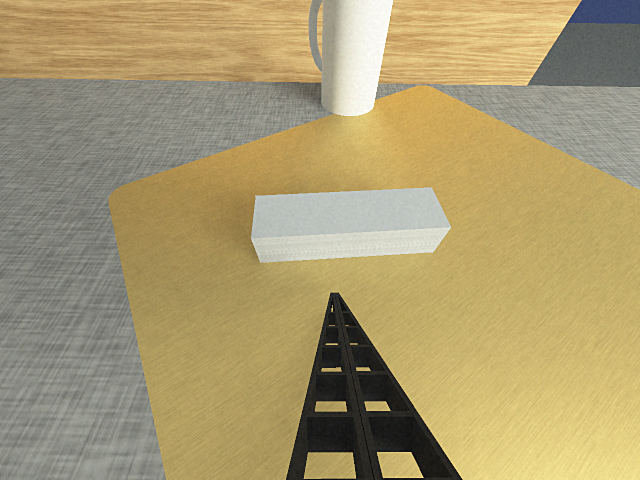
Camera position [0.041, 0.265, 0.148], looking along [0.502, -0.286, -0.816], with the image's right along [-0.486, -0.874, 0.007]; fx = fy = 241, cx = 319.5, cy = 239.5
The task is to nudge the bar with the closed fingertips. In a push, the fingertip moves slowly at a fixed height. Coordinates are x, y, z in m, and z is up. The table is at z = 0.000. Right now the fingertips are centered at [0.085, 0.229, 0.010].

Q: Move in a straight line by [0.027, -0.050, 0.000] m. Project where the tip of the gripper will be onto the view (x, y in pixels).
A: [375, 233]

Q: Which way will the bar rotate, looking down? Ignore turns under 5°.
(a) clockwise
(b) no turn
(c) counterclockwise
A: c
